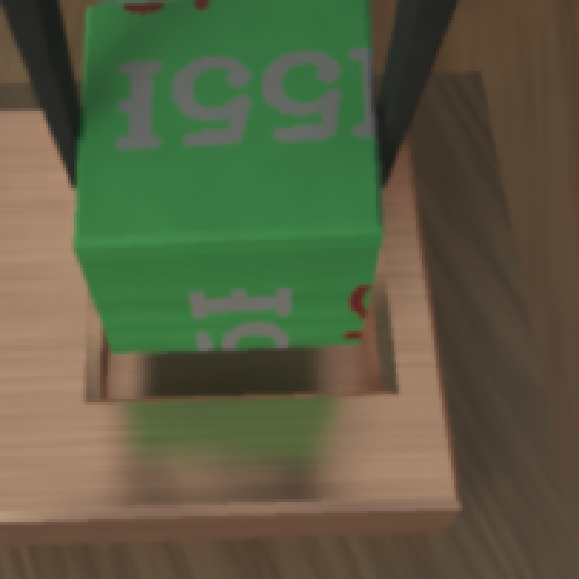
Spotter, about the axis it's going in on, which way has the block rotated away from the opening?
Clockwise
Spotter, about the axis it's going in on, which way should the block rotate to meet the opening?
Counterclockwise
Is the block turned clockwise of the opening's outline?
Yes.
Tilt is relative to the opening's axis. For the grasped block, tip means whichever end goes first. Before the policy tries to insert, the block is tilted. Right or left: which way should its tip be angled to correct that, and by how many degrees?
Left, 3 degrees
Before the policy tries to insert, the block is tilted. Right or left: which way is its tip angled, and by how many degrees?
Right, 3 degrees
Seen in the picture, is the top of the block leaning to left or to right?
left
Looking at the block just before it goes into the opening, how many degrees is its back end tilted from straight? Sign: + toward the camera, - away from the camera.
+4°
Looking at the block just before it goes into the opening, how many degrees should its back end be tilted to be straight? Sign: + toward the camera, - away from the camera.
-4°
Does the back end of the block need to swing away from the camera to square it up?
Yes
